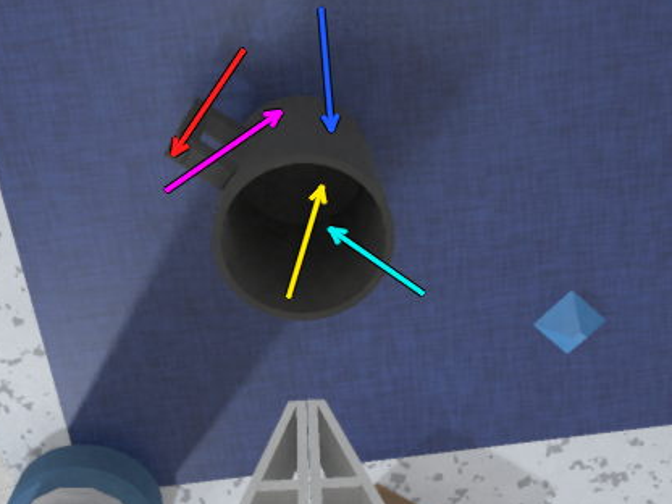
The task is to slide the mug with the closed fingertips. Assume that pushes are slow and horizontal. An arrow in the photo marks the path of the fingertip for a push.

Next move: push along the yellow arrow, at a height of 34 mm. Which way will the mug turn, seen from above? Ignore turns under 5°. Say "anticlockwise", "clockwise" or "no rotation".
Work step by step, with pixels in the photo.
The push goes from (288, 296) to (321, 187).
In the photo, it goes mostly up.
The center of mass is at (290, 184).
The push's line passes right of the center of mass.
Pushing up, right of the center of mass, turns it counterclockwise.
Answer: anticlockwise
